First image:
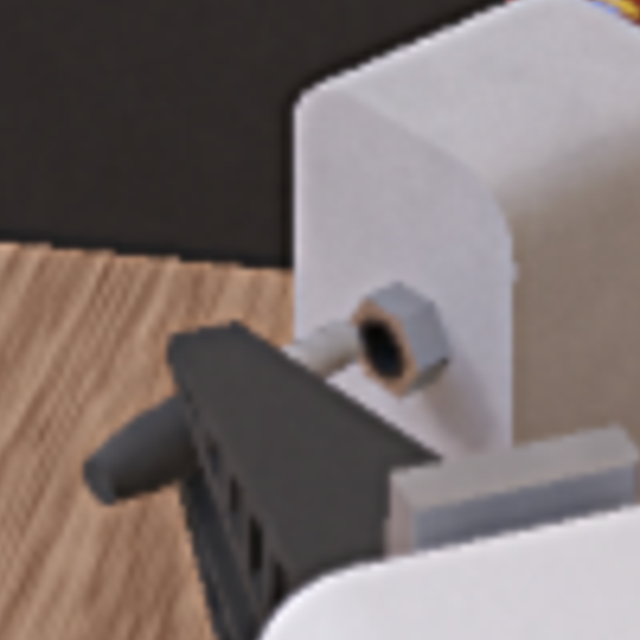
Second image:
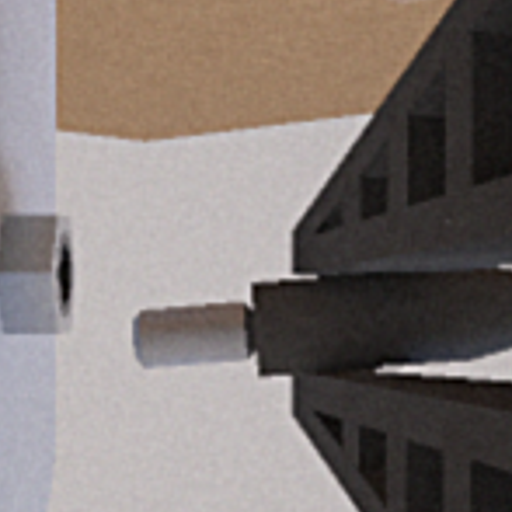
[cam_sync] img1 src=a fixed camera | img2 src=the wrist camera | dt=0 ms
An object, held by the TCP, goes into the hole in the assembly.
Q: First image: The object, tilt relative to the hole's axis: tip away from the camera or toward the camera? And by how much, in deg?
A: Toward, 3°

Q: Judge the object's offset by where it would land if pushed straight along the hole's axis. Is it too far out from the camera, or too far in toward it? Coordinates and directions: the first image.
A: Too far in toward the camera, 6 mm.

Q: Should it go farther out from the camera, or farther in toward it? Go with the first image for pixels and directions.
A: Farther out from the camera, 6 mm.

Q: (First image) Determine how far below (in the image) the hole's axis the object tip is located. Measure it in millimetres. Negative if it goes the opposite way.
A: -3

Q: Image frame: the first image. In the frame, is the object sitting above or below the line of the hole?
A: Above

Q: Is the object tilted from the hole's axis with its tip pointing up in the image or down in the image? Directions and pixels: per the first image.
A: Up

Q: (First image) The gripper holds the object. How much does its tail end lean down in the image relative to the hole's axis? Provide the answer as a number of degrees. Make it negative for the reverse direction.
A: 4
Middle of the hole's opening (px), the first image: [382, 348]
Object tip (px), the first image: [351, 337]
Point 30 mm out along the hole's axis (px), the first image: [180, 445]
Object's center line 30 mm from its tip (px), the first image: [147, 454]
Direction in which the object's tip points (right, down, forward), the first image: [0.74, -0.43, 0.52]
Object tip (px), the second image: [135, 339]
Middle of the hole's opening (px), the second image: [65, 274]
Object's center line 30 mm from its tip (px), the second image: [468, 312]
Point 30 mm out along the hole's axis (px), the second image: [386, 274]
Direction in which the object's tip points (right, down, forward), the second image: [-0.99, 0.08, 0.12]
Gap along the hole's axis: 7 mm
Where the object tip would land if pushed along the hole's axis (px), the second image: [59, 339]
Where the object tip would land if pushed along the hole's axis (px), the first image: [398, 314]
